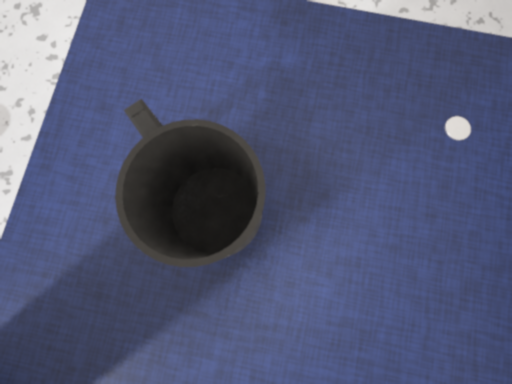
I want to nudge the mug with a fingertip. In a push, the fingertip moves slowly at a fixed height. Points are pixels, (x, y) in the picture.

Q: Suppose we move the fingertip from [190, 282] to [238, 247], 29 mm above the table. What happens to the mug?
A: It slides, and turns counterclockwise by about 25° (seen from above).
